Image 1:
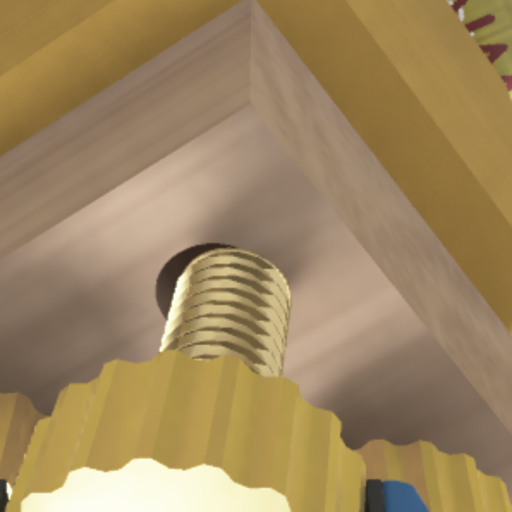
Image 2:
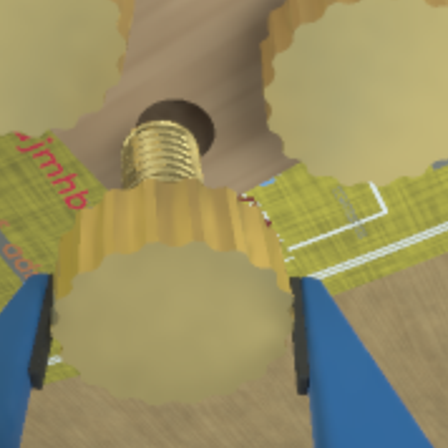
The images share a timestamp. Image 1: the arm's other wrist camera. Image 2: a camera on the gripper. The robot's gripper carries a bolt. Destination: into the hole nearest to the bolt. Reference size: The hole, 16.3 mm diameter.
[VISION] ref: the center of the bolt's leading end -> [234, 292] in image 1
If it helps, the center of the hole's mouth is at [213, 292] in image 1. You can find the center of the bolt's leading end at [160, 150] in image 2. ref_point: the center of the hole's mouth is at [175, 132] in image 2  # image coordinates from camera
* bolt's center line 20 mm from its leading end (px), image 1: [215, 395]
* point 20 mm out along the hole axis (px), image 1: [208, 391]
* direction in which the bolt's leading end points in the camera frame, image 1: [0.10, -0.41, 0.91]
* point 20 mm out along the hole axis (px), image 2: [170, 193]
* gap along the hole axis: 3.2 mm
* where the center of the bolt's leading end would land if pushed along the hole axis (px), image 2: [161, 141]
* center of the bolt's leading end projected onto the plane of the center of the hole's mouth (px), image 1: [235, 278]
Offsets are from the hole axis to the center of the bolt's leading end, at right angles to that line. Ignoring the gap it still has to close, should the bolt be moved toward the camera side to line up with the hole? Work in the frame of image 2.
Yes
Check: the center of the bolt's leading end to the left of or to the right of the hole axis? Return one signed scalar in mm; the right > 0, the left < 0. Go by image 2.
-2.7
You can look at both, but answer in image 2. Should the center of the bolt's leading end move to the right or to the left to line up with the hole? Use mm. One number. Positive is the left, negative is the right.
-2.7
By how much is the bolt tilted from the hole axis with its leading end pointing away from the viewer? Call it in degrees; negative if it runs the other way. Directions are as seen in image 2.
+1
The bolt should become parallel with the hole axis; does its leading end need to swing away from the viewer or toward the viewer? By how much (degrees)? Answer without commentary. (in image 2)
1° toward
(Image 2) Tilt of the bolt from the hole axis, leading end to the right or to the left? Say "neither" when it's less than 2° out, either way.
left
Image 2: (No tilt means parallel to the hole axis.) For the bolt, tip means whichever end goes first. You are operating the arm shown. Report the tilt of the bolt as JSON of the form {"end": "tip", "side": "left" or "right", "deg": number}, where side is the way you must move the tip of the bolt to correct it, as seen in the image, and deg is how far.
{"end": "tip", "side": "right", "deg": 6}
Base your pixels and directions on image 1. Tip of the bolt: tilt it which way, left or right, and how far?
6° to the left
